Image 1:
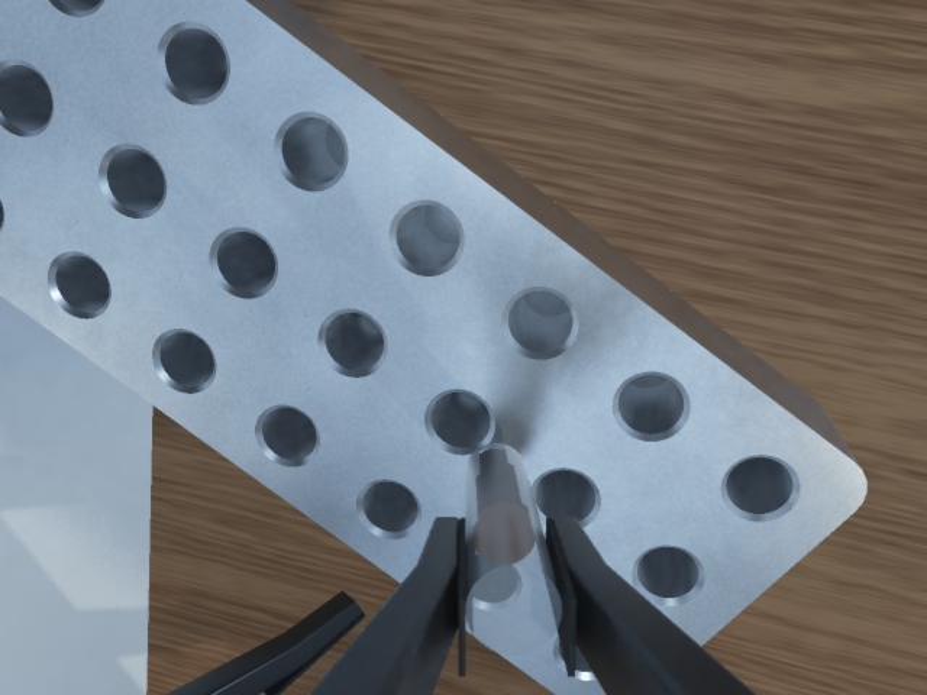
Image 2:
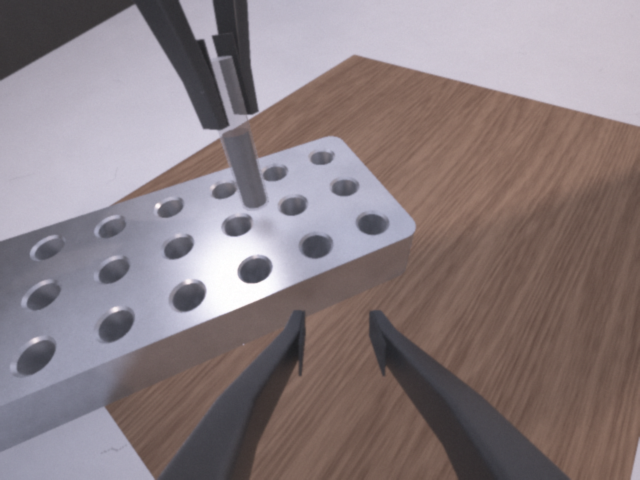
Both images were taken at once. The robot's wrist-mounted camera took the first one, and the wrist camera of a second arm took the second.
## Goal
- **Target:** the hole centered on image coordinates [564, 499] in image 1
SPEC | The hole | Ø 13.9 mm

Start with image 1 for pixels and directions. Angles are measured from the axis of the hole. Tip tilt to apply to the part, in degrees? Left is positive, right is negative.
-8°
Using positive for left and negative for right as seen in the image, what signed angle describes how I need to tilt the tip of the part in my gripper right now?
-8°
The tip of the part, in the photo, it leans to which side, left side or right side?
left
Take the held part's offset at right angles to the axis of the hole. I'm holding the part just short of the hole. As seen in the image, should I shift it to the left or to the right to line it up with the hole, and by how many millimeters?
To the right, 16.3 mm
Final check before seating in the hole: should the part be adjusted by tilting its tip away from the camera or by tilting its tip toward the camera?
It should be adjusted by tilting its tip 12° toward the camera.
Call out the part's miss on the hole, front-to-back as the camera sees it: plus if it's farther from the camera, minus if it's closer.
-8.1 mm
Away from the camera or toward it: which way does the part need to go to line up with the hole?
away
